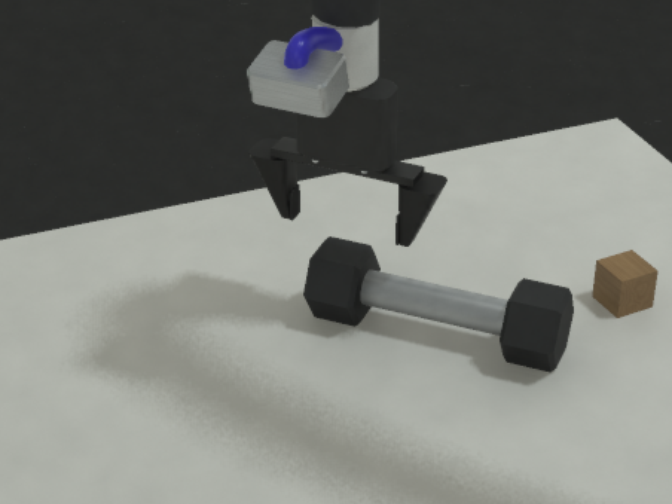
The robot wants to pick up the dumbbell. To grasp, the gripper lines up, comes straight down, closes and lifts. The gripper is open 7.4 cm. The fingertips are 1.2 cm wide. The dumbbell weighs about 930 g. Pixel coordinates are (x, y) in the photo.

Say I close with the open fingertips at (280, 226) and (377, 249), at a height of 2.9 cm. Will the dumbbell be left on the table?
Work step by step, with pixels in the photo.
Way in: clear.
Between the pads: nothing. They close 0.8 cm to the side of it.
Answer: Yes
